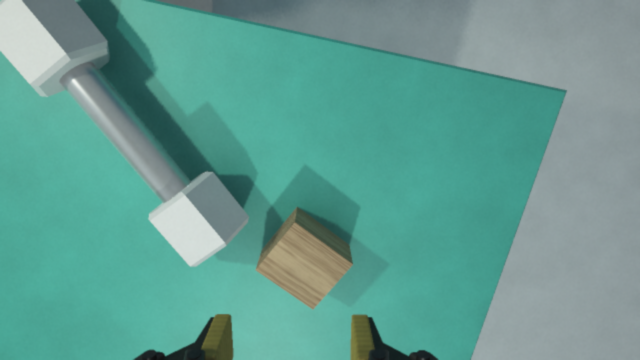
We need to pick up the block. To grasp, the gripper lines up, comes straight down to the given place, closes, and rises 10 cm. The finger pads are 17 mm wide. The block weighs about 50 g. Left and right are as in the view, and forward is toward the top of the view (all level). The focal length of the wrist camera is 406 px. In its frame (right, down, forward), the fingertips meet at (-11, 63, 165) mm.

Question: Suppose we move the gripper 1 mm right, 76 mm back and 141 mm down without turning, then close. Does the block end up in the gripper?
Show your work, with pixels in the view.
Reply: Open fingertips: (274, 305) and (335, 305)
Their height above the table: 16 mm
Way in: clear.
The fingers overlap it by 18 mm from their tips.
They meet a corner or a slope.
That's too steep for friction to hold.
Answer: No

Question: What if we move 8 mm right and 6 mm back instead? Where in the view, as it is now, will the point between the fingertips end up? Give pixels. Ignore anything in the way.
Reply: (311, 347)

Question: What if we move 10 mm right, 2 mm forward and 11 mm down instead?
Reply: (315, 314)
